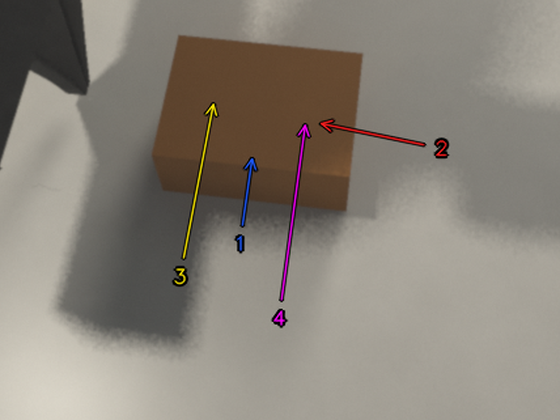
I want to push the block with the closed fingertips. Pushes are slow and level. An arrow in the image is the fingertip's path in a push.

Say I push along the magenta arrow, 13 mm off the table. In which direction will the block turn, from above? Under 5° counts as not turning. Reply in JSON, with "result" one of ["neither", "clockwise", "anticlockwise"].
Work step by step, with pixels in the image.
The push goes from (281, 299) to (305, 125).
In the image, it goes mostly up.
The center of mass is at (261, 122).
The push's line passes right of the center of mass.
Pushing up, right of the center of mass, turns it counterclockwise.
Answer: {"result": "anticlockwise"}
